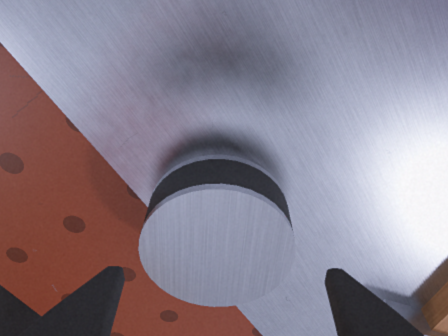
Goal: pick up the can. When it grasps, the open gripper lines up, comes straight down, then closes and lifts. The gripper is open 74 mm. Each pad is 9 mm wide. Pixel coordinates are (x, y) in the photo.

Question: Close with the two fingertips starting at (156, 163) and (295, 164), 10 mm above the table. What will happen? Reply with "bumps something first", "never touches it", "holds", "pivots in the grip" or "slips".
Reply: slips
